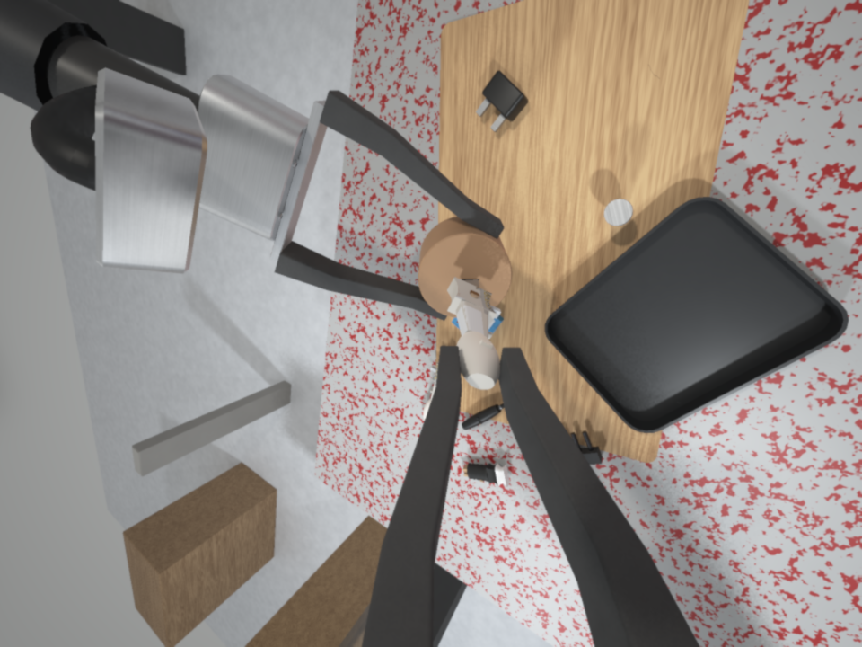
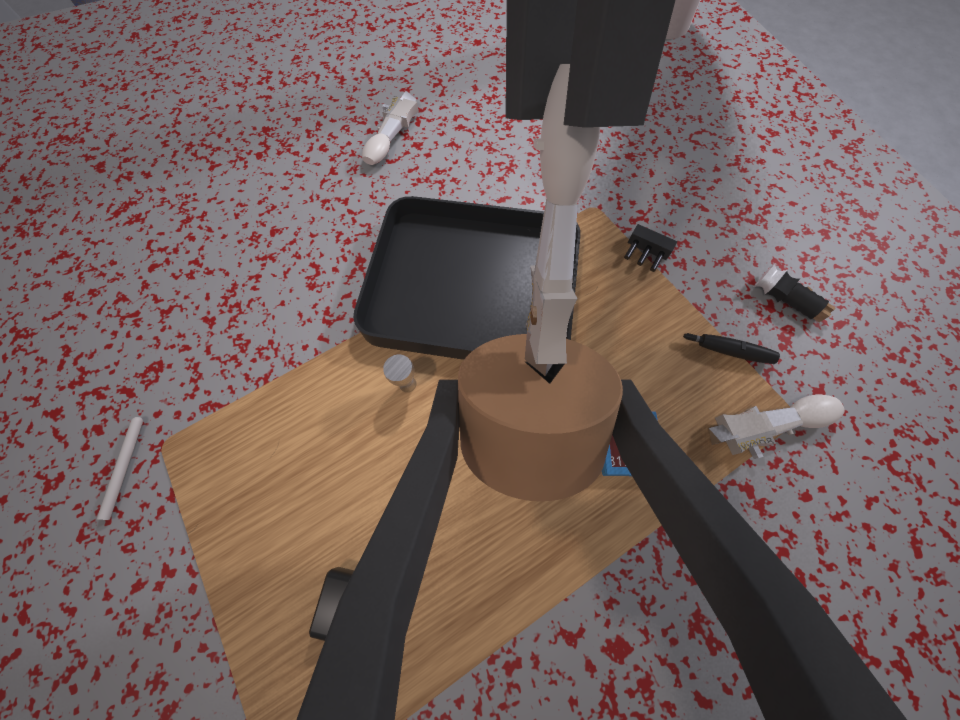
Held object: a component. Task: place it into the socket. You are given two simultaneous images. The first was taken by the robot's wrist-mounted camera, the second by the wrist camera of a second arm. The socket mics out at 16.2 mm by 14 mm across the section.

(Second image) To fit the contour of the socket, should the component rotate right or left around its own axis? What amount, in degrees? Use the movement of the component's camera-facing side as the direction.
3 degrees left
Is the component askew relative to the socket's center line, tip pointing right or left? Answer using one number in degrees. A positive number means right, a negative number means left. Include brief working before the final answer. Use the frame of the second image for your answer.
Tip at [542, 365]
50 mm back along its center line: [556, 242]
If it were straight, that would be at [555, 241]
The difference has a component of 1.3 px right
At about 3.08 px/mm, that's 1.3 / 3.08 = 0.4 mm
Its rear end leans asin(0.4 / 50) = 0° that way
=> 0
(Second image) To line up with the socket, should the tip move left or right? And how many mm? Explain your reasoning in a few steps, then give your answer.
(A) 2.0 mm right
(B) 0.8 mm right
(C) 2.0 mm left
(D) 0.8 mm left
Tip at [542, 365], socket at [546, 368]
Gap along the axis ≈ 1.8 mm
Pushed straight in, it lands at [541, 368]
Its miss has a component of 5.0 px left
Scale that way ≈ 2.51 px/mm
Offset = 5.0 / 2.51 = 2.0 mm
=> A
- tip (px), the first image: [468, 284]
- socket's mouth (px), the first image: [466, 285]
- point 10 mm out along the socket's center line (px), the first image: [467, 292]
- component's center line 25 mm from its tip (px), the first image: [470, 303]
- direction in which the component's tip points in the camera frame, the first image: [0.03, -0.55, 0.84]
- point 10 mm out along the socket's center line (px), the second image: [549, 347]
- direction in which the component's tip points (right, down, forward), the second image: [0.00, 0.81, 0.58]
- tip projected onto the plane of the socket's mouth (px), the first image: [468, 283]
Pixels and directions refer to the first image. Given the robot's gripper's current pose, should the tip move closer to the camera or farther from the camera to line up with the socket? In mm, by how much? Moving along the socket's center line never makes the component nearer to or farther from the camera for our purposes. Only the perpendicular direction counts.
1.5 mm farther
